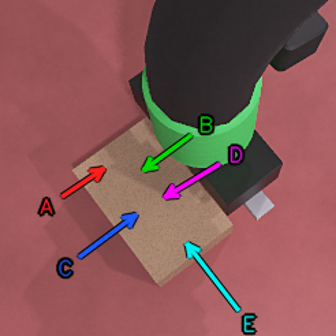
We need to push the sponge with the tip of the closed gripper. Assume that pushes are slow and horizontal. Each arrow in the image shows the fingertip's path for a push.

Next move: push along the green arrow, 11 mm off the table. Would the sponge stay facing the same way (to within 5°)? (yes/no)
no
